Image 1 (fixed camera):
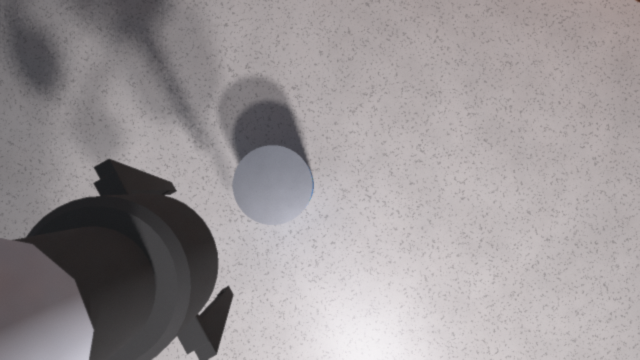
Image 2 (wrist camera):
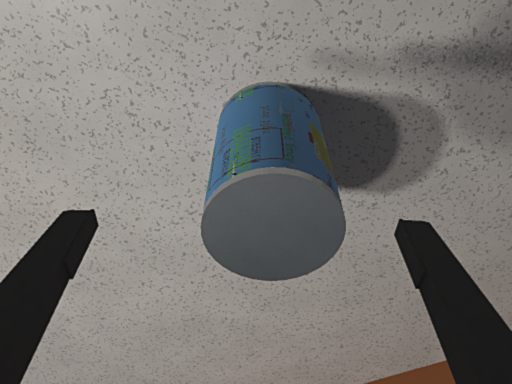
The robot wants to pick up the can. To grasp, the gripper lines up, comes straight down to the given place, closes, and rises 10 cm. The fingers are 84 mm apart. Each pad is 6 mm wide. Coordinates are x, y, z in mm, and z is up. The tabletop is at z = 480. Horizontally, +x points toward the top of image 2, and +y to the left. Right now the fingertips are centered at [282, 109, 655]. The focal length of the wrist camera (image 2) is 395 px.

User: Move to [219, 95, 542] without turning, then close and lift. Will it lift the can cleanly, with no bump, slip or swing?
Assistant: Yes.

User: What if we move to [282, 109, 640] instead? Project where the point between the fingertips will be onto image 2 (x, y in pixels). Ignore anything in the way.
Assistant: [248, 190]

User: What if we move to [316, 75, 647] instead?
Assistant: [385, 95]
